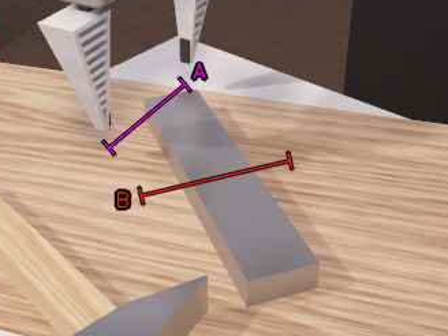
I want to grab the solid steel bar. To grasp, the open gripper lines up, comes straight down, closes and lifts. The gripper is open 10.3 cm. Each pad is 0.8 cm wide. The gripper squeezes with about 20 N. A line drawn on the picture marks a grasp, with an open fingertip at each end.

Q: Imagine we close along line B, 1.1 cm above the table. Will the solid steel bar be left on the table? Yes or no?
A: No
